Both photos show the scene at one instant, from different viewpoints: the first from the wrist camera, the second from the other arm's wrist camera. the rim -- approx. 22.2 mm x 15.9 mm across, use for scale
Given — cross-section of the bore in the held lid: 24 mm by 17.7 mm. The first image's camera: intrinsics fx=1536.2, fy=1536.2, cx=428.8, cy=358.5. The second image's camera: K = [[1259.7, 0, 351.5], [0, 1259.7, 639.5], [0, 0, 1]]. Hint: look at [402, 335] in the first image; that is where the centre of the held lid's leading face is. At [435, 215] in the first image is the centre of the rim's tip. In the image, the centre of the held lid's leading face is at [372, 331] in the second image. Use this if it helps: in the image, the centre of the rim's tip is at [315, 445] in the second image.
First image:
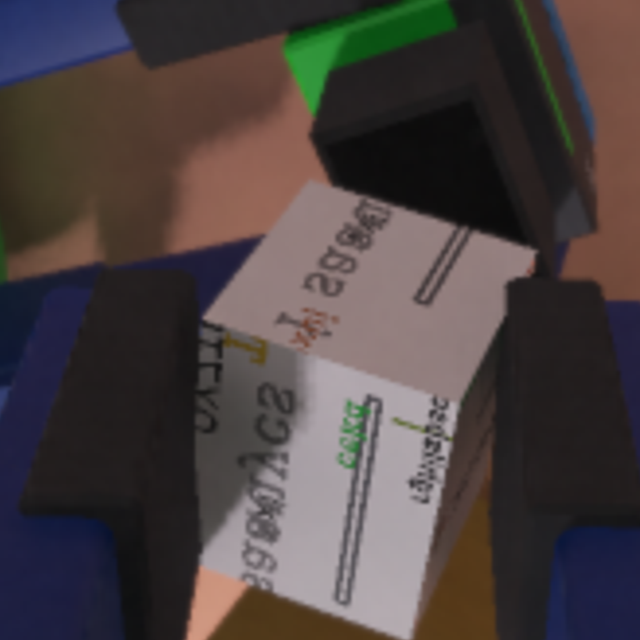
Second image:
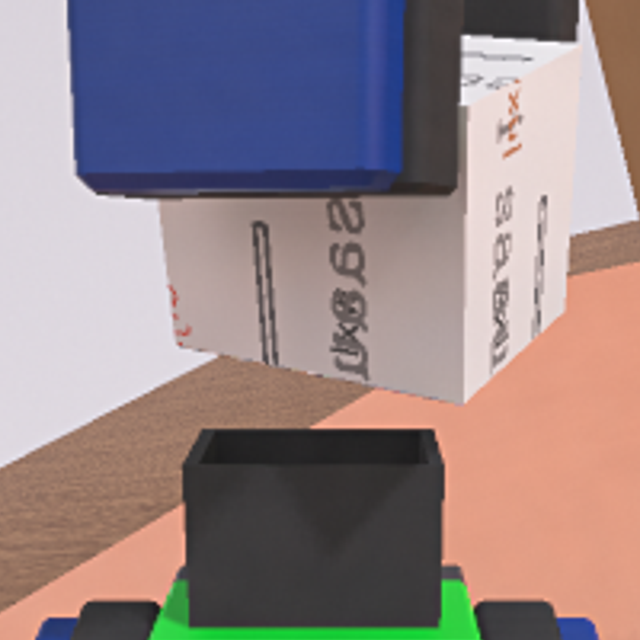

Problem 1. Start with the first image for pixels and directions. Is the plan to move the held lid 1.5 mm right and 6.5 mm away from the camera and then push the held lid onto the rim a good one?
Not yet. That move goes the wrong way. Swing the held lid's back end 14 degrees right and 5 degrees towards the camera, pivoting on its leading end. Roll it 30 degrees counterclockwise, as seen from its back end. Shift the held lid 1.5 mm right and 6.5 mm towards the camera. Then slide it straight on.

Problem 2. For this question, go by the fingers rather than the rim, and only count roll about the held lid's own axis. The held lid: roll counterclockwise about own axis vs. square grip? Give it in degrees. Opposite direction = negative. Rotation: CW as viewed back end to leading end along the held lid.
-7

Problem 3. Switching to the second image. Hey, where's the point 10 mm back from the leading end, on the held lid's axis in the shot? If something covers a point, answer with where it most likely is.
[369, 210]

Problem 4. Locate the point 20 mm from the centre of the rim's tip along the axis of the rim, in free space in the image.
[313, 211]

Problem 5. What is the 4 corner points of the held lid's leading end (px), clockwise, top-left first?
[176, 348], [301, 270], [564, 314], [463, 407]

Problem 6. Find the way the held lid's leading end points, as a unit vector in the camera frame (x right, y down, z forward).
[0.04, 0.81, 0.59]

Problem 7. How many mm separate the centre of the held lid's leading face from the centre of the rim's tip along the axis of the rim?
10.7 mm

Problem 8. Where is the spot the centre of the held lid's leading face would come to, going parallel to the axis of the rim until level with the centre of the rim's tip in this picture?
[372, 456]

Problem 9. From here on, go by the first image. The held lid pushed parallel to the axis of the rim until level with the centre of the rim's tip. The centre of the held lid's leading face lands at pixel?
[411, 273]
